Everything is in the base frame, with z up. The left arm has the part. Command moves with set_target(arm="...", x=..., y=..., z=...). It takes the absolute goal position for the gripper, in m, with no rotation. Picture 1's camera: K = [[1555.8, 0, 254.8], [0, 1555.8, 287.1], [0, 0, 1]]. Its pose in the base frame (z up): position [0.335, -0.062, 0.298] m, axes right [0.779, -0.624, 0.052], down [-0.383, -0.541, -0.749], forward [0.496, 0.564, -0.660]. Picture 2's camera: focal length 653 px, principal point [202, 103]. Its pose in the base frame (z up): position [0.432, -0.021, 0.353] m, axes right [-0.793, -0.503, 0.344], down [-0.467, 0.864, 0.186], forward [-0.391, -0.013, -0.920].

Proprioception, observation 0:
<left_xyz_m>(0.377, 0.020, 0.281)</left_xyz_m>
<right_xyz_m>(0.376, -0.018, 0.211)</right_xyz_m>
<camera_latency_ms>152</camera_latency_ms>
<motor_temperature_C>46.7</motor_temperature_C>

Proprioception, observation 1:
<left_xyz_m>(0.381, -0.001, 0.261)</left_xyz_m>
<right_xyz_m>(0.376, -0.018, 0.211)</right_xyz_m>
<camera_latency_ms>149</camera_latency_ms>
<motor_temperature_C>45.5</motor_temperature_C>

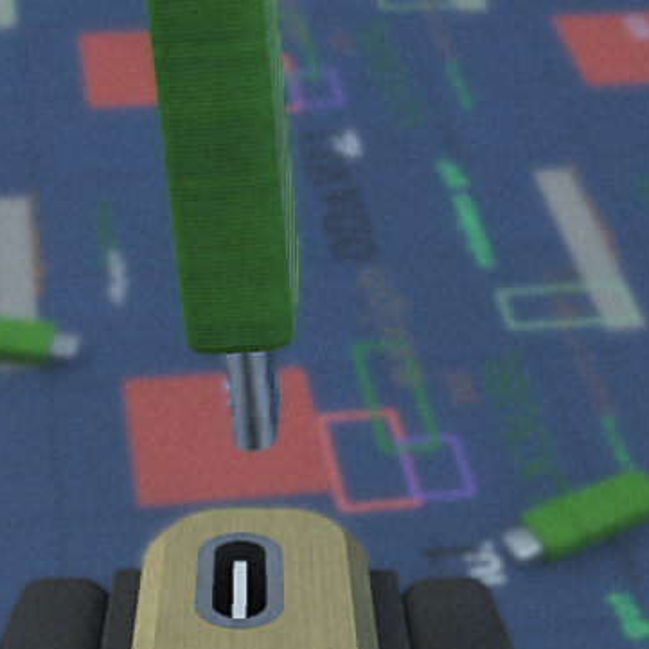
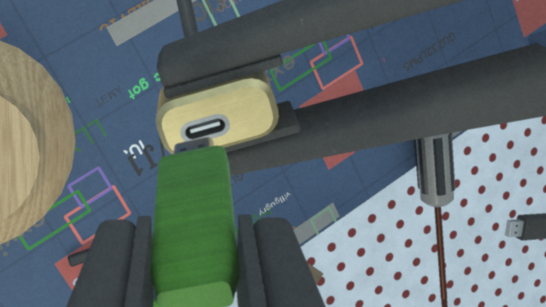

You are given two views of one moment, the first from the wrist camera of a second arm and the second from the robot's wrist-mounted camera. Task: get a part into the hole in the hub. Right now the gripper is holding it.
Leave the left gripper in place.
set_target(arm="left", x=0.381, y=-0.001, z=0.261)

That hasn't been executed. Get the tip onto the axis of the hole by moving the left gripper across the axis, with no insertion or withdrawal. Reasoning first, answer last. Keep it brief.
Now at (0.381, -0.001, 0.261)
Move by (-0.002, -0.001, 0.001)
x: 0.381 - 0.002 = 0.379
y: -0.001 - 0.001 = -0.002
z: 0.261 + 0.001 = 0.262
Answer: set_target(arm="left", x=0.379, y=-0.002, z=0.262)

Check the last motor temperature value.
45.5 C

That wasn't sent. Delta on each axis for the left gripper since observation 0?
(0.004, -0.021, -0.020)
